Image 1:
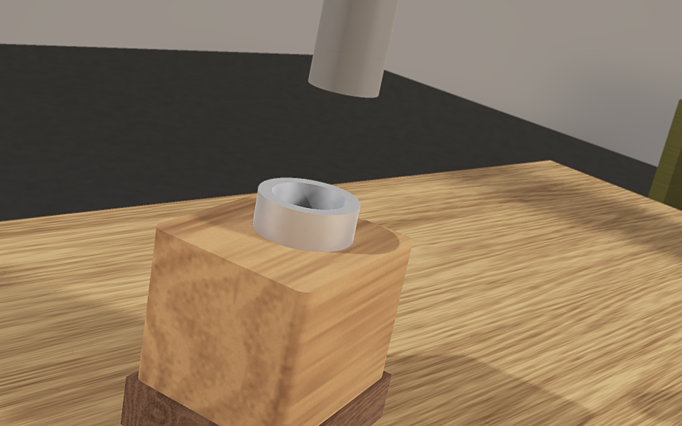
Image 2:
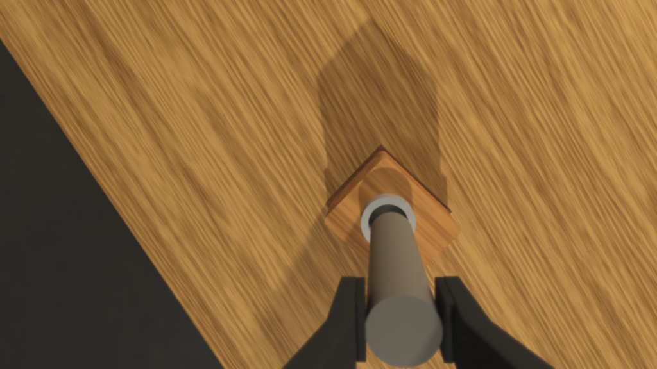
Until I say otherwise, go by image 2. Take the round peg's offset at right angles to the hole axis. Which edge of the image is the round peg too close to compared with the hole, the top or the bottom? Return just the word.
top
